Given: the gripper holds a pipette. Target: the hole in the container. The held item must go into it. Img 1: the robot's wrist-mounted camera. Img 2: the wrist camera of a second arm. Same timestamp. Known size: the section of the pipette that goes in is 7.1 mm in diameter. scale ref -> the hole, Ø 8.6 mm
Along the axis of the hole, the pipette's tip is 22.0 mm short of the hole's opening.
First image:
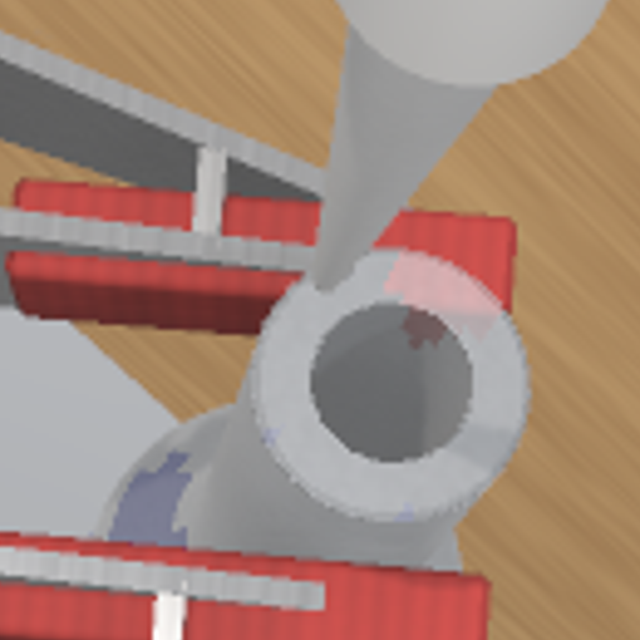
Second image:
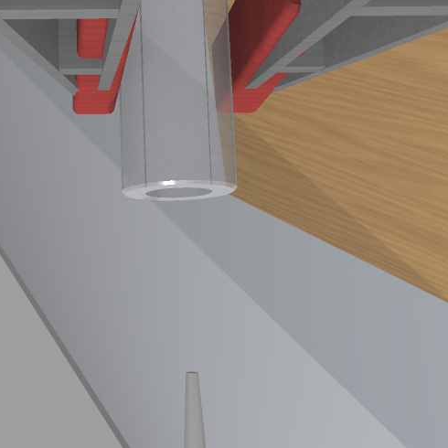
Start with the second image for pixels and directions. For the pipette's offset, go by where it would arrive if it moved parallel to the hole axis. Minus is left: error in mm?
0.8 mm
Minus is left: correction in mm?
-0.8 mm
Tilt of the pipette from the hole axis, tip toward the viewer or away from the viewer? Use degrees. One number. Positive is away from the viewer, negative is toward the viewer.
0
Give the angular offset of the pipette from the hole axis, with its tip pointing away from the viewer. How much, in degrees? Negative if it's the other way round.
0
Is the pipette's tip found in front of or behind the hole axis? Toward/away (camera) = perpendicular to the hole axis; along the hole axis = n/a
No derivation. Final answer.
in front
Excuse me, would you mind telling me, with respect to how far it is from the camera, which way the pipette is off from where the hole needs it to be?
Too near the camera
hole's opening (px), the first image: [392, 382]
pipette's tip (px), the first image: [326, 278]
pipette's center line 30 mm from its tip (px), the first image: [408, 88]
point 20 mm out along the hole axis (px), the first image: [443, 293]
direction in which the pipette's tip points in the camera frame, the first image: [-0.02, 0.22, 0.98]
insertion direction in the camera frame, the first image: [-0.02, 0.22, 0.98]
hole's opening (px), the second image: [178, 192]
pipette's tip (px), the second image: [192, 372]
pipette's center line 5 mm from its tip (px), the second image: [193, 417]
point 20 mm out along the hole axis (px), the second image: [184, 350]
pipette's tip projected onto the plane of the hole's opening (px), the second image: [184, 185]
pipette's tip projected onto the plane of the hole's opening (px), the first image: [284, 377]
